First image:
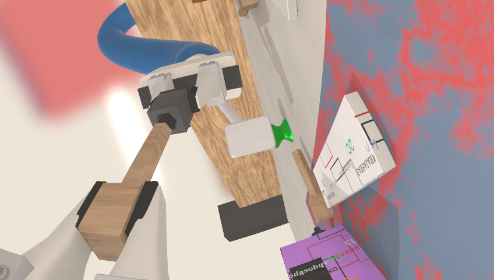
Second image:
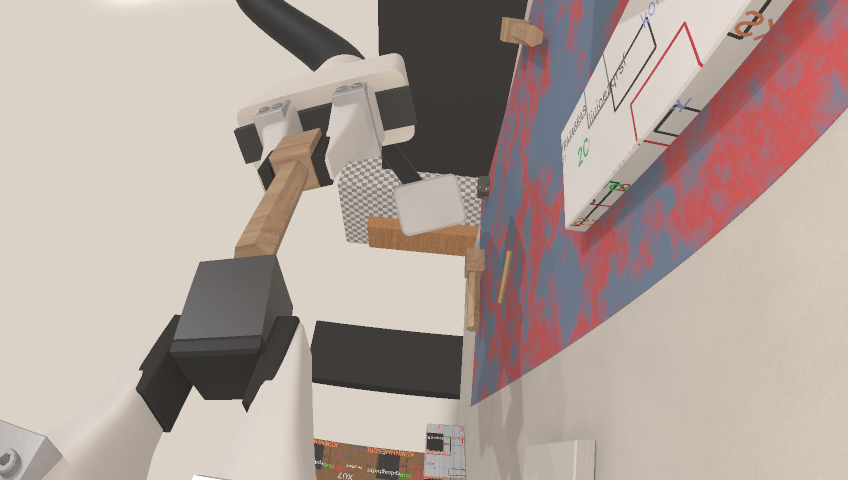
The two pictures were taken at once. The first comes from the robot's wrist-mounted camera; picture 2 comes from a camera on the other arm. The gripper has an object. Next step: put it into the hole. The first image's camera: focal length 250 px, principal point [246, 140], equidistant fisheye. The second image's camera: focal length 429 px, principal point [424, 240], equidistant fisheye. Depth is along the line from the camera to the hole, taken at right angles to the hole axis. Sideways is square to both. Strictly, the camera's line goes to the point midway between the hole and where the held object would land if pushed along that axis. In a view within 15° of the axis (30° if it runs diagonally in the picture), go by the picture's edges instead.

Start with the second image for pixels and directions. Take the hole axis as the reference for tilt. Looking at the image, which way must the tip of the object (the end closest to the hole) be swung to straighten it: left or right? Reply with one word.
right

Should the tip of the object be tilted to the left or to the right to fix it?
The tip should be tilted to the right.

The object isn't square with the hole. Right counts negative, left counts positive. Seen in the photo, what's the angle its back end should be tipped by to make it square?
7°

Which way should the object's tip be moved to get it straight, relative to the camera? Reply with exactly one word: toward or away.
away
